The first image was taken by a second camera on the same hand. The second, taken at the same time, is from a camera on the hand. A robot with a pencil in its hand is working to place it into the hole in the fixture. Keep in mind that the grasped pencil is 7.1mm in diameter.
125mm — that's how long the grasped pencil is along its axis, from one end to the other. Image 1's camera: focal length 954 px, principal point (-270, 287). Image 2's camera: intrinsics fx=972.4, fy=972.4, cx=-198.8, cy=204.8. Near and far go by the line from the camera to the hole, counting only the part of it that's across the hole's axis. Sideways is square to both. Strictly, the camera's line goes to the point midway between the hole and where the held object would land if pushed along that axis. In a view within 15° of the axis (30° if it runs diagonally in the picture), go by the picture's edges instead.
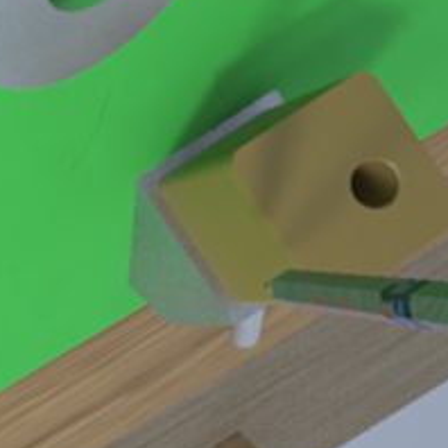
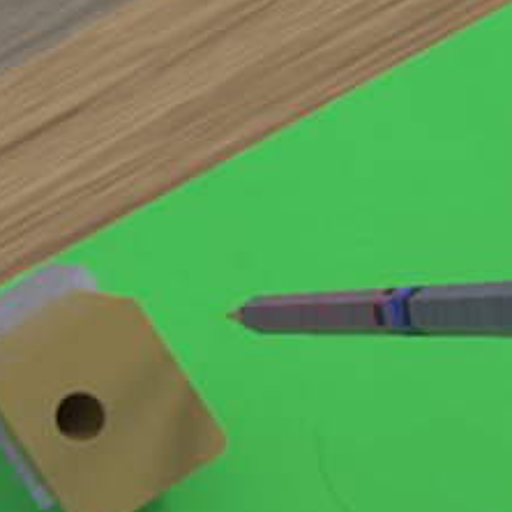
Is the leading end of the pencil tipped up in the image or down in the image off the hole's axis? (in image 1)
Up

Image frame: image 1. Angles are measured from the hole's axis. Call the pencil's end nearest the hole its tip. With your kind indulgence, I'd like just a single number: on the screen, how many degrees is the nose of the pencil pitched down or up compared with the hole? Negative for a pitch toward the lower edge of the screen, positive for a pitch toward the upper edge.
+4°

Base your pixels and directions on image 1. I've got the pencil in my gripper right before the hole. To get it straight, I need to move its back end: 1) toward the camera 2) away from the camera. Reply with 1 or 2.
2

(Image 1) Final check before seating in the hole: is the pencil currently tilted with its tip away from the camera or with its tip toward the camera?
It is tilted with its tip 7° away from the camera.

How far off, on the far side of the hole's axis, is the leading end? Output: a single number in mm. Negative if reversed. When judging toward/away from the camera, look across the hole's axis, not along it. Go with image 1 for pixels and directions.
-29.7
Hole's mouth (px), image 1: (375, 183)
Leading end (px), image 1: (266, 285)
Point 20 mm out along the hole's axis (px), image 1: (446, 168)
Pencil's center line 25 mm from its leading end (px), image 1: (329, 292)
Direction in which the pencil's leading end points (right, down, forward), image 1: [0.12, -0.05, 0.99]
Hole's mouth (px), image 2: (80, 418)
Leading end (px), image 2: (228, 315)
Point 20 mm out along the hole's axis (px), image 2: (110, 438)
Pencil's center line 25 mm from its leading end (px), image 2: (304, 313)
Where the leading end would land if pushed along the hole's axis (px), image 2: (212, 312)
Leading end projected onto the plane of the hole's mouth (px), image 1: (246, 286)

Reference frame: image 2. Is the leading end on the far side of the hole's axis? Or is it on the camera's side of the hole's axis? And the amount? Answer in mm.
17.4 mm to the far side
